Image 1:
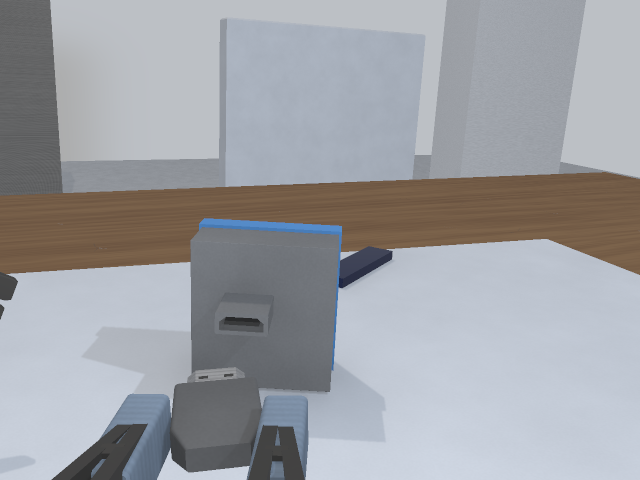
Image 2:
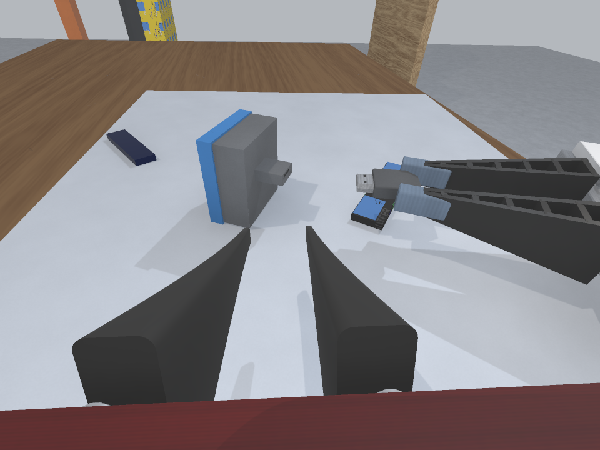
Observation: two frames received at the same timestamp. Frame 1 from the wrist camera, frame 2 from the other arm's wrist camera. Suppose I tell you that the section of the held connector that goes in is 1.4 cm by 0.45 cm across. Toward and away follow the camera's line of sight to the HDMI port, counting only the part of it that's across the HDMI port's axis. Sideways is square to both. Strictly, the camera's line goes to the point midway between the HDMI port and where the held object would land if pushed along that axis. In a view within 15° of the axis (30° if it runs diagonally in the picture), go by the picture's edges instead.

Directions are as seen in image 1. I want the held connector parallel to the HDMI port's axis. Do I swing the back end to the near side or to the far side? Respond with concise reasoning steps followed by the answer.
Tip at [216, 376]
30 mm back along its center line: [218, 445]
If it were straight, that would be at [187, 448]
The difference has a component of 11.3 px to the near side
At about 4.26 px/mm, that's 11.3 / 4.26 = 2.7 mm
Its back end leans asin(2.7 / 30) = 5° that way, so its tip points to the far side
Final answer: far side

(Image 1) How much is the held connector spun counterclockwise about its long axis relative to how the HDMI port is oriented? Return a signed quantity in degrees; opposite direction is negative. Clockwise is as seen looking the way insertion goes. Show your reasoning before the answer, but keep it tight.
Across its tip, its midline runs from [187, 379] to [244, 374]
Matched to the HDMI port, that would run from [187, 377] to [244, 375]
So it's rolled about 3° counterclockwise
Final answer: 3

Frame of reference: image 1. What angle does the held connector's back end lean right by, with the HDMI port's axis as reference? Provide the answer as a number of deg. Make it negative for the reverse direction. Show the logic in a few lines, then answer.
Tip at [216, 376]
30 mm back along its center line: [218, 445]
If it were straight, that would be at [187, 448]
The difference has a component of 27.6 px right
At about 4.95 px/mm, that's 27.6 / 4.95 = 5.6 mm
Its back end leans asin(5.6 / 30) = 11° that way, so its tip points left
Final answer: 11

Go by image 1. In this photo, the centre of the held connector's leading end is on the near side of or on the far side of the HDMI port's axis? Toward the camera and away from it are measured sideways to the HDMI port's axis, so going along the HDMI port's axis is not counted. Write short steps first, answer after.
Image 1: tip at [216, 376], HDMI port at [241, 324]
Image 2: tip at [356, 181], HDMI port at [287, 174]
Let g be the gap along the axis, d the offset away from image 1's camera, and s the offset to the right in image 1
s ≈ -1.3 mm
In image 1 it looks 14.1 mm out along the axis: 0.43 g + 0.9 d + 0.01 s = 14.1
In image 2 it looks 39.3 mm out along the axis: 0.96 g + 0.06 d + 0.27 s = 39.3
Solving: g = 41.6 mm, d = -4.2 mm
Final answer: near side
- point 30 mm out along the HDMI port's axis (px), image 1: [224, 369]
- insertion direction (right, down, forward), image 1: [0.03, -0.27, 0.96]
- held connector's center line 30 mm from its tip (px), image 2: [410, 185]
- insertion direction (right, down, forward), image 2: [-0.95, -0.22, 0.21]
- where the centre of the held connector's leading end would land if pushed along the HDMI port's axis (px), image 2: [287, 168]
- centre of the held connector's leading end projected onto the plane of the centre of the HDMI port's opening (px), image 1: [241, 312]
